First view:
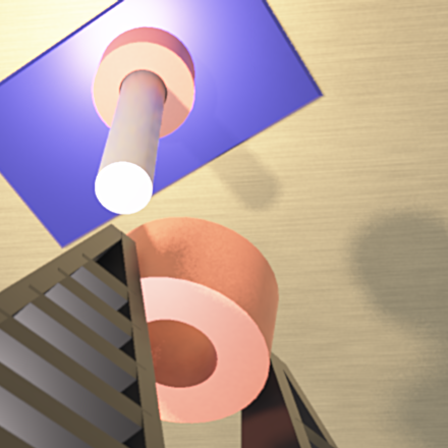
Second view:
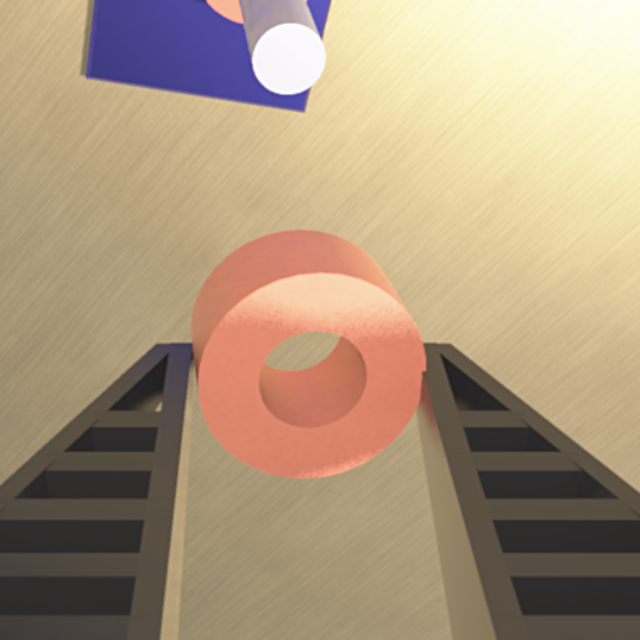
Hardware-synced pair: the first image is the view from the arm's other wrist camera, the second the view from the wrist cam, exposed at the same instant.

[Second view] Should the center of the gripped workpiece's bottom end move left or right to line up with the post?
right
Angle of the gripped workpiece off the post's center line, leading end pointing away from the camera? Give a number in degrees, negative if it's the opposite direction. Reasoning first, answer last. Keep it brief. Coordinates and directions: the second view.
If it were straight, the gripped workpiece would be seen about 36° from end-on
It's seen about 27° from end-on
Its back end leans 36 - 27 = 9° towards the camera, so its leading end points away from the camera
=> +9
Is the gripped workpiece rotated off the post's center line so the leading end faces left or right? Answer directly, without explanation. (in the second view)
left
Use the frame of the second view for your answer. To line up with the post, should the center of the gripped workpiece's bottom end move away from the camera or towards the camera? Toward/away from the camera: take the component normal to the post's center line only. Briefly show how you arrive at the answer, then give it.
The second view: leading end at (294, 327), post at (289, 59)
The first view: leading end at (190, 289), post at (123, 188)
Let g be the gap along the axis, d the offset away from the second view's camera, and s the offset to the right in the second view
s ≈ -7.4 mm
In the second view it looks 27.4 mm out along the axis: 0.37 g + 0.93 d + 0.06 s = 27.4
In the first view it looks 11.1 mm out along the axis: 0.45 g - 0.85 d - 0.29 s = 11.1
Solving: g = 43.6 mm, d = 12.6 mm
=> towards
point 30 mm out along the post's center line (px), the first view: (105, 277)
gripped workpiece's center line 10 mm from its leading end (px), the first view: (176, 340)
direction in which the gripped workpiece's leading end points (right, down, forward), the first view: [0.21, -0.60, 0.78]
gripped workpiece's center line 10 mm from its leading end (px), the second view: (308, 368)
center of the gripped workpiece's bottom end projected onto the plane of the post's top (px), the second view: (258, 154)
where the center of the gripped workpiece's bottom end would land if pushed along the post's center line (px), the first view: (197, 152)
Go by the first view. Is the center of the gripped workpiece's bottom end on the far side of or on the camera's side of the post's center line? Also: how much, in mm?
8.6 mm to the camera's side
